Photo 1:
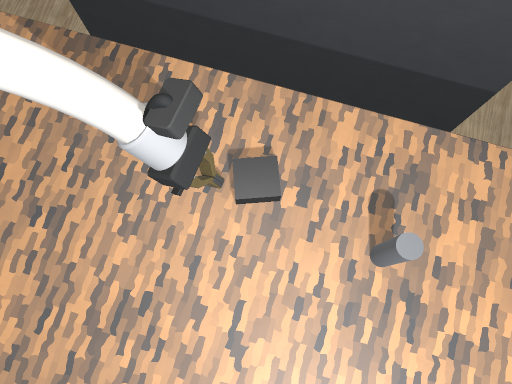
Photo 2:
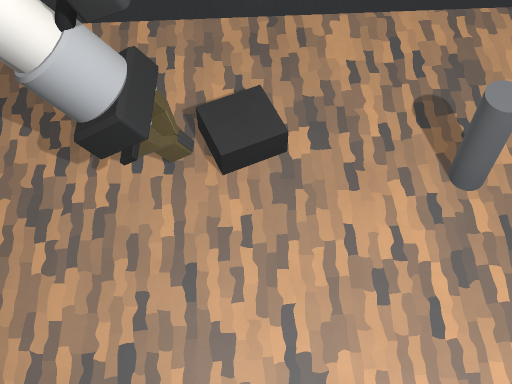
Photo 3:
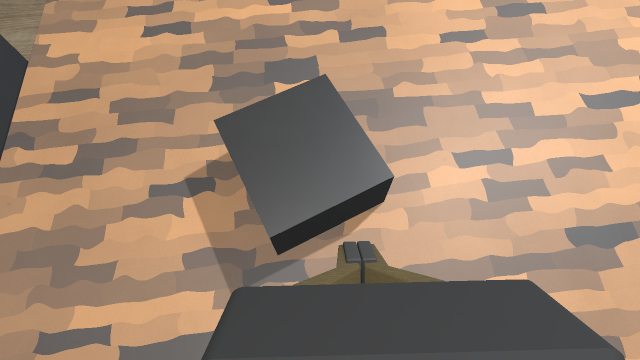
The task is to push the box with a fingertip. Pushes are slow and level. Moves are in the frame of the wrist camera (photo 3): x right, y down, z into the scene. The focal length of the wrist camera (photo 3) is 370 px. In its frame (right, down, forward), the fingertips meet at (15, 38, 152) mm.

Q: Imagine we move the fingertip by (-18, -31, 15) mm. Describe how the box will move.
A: It slides along with almost no turn.
